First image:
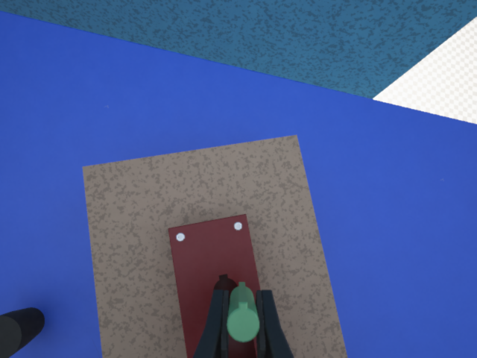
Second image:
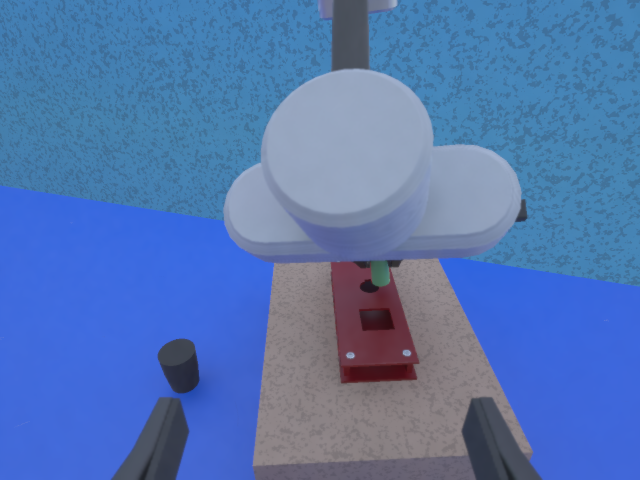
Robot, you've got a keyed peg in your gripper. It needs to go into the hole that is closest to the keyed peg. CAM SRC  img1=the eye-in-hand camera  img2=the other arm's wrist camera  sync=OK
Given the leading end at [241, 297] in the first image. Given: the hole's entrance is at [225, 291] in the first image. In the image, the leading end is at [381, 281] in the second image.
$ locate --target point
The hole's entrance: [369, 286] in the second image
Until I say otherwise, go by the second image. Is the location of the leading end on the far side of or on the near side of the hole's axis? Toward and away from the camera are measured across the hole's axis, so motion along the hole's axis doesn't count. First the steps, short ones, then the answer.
Leading end at [381, 281], hole at [369, 286]
Gap along the axis ≈ 6.3 mm
Pushed straight in, it lands at [380, 289]
Its miss has a component of 1.9 px to the near side
Scale that way ≈ 0.97 px/mm
Offset = 1.9 / 0.97 = 2.0 mm
Answer: near side
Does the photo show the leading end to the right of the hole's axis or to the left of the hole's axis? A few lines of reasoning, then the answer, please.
Leading end at [381, 281], hole at [369, 286]
Gap along the axis ≈ 6.3 mm
Pushed straight in, it lands at [380, 289]
Its miss has a component of 11.3 px right
Scale that way ≈ 1.58 px/mm
Offset = 11.3 / 1.58 = 7.2 mm
Answer: right
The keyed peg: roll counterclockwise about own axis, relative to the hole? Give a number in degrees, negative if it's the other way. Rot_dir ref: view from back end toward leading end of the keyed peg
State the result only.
-11
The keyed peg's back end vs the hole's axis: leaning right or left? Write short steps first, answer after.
Leading end at [381, 281]
10 mm back along its center line: [379, 268]
If it were straight, that would be at [381, 268]
The difference has a component of 1.9 px left
At about 1.64 px/mm, that's 1.9 / 1.64 = 1.2 mm
Its back end leans asin(1.2 / 10) = 7° that way, so its leading end points right
Answer: left
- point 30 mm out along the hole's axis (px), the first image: [231, 305]
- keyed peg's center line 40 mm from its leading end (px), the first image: [243, 324]
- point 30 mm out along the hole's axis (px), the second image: [371, 247]
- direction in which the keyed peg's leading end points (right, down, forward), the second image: [0.14, 0.85, 0.51]
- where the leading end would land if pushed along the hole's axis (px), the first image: [240, 294]
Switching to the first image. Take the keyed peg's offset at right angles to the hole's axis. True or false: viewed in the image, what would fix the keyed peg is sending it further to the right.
False
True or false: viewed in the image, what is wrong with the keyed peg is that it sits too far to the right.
True
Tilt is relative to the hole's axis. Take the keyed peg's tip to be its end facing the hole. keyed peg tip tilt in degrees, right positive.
7
